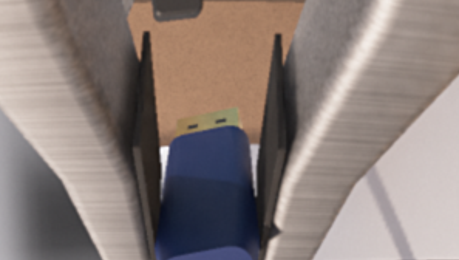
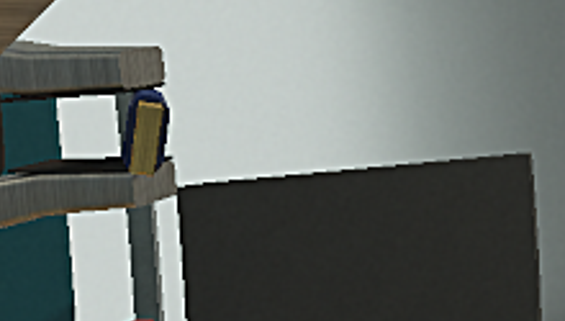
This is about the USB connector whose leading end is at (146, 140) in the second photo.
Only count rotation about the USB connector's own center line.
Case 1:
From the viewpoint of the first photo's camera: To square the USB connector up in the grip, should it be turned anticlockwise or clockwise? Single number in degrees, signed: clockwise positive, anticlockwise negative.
14
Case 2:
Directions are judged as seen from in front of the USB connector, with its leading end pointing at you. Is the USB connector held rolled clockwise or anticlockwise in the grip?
clockwise
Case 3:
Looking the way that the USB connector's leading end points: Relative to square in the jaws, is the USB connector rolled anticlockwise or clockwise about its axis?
anticlockwise
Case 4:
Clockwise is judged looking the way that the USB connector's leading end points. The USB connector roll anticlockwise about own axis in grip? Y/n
yes
